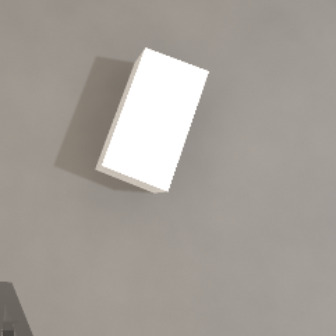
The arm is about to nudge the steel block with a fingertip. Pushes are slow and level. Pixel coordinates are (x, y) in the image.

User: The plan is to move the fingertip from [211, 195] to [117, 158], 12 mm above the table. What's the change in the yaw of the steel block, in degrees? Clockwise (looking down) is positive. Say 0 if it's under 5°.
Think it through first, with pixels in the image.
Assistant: In the image, it goes mostly left.
The center of mass is at [150, 122].
The push's line passes below the center of mass.
Pushing left, below the center of mass, turns it clockwise.
Answer: 45
